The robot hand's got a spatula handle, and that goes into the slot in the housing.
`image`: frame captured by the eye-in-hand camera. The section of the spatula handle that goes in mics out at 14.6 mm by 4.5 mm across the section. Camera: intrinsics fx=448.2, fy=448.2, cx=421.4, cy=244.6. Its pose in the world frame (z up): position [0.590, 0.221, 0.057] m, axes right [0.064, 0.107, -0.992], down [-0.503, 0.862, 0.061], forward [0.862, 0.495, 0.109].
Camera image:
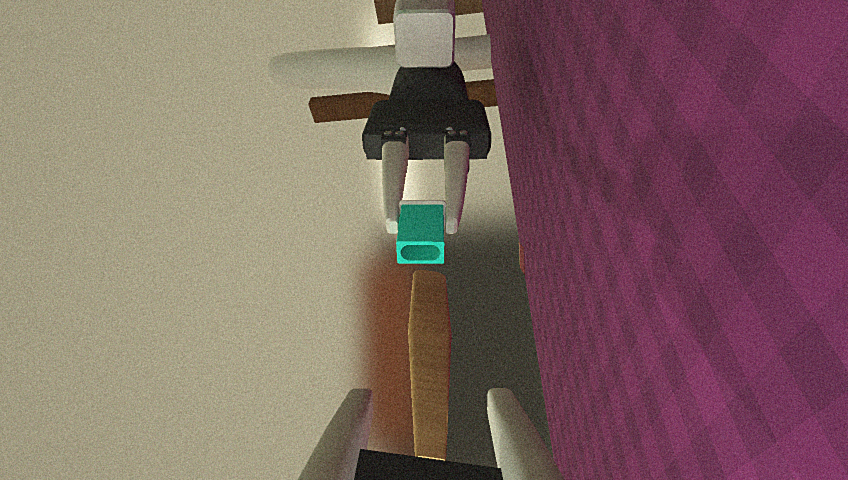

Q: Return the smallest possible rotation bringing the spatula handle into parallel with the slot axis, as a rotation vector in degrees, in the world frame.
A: [1, 3, -18]

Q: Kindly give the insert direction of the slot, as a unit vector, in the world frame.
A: [1.00, -0.09, 0.02]

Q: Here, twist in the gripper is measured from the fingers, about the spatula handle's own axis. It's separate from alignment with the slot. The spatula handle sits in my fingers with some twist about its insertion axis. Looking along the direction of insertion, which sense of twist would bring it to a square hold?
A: Counterclockwise

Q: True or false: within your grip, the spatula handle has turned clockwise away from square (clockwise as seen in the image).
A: True

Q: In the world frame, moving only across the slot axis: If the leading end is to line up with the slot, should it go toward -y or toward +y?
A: +y

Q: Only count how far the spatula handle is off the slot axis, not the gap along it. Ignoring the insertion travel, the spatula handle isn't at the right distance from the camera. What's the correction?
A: Move it farther from the camera.

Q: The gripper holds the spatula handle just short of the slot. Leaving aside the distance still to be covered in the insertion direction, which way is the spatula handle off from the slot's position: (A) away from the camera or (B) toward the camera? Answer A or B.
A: B

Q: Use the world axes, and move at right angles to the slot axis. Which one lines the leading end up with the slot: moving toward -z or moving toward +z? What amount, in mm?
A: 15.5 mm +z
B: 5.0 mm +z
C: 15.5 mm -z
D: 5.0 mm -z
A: B

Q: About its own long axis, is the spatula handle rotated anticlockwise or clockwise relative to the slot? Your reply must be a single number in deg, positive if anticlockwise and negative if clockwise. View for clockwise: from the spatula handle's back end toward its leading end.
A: -9

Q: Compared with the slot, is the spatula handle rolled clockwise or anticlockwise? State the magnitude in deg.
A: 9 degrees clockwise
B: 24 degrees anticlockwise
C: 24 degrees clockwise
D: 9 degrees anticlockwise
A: A

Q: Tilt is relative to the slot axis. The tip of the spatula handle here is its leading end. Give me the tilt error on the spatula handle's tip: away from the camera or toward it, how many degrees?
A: Away from the camera, 18°

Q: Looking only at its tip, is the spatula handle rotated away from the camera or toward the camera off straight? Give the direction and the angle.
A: Away from the camera, 18°
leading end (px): (429, 273)
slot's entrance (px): (420, 252)
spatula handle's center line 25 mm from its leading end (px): (429, 295)
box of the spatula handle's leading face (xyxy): [419, 269, 438, 277]
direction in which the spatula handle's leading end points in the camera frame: [0.01, -0.29, 0.96]
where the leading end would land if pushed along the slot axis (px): (430, 248)
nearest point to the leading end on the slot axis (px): (418, 278)
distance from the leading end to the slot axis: 5.5 mm
